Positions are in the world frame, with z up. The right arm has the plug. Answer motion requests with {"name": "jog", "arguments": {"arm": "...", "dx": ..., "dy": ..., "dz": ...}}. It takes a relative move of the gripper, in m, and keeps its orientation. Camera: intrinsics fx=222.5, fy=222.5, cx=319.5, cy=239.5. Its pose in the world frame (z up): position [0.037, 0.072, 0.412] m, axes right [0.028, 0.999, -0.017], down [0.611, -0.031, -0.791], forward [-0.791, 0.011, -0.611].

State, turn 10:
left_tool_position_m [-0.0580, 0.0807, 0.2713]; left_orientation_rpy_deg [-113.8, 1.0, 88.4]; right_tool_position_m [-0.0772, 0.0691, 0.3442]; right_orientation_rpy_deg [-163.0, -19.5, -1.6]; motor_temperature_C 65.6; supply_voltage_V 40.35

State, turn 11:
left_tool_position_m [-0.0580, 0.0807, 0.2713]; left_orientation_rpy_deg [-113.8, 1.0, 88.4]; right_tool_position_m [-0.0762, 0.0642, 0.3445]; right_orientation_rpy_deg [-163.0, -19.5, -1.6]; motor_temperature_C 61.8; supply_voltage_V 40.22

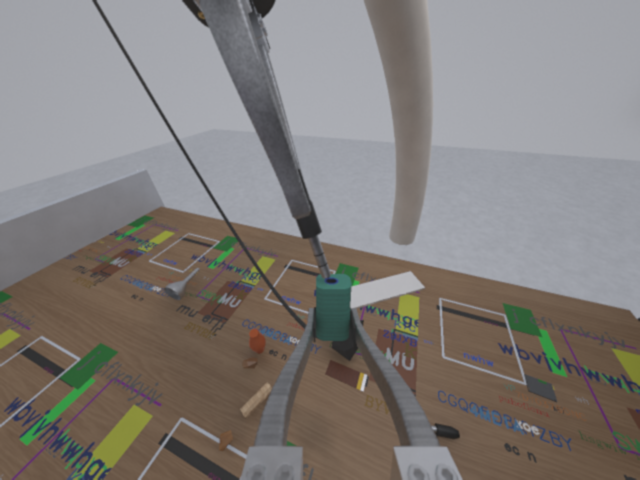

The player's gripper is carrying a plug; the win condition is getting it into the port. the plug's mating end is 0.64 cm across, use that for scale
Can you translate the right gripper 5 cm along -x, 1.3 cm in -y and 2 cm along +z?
{"name": "jog", "arguments": {"arm": "right", "dx": -0.0500, "dy": -0.0130, "dz": 0.0200}}
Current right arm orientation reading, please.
[-163.0, -19.5, -1.6]
